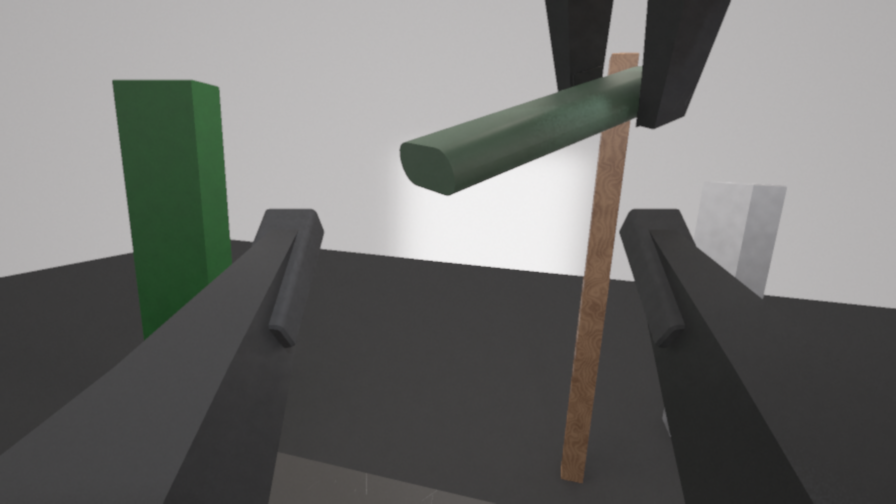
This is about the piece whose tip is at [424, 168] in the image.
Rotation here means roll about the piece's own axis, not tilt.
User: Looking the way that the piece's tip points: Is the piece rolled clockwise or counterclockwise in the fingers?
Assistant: clockwise
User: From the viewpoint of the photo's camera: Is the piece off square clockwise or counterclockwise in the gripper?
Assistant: counterclockwise
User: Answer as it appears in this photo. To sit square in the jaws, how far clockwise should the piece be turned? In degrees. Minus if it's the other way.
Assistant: 8
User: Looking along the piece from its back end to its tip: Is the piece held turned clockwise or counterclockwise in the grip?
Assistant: clockwise
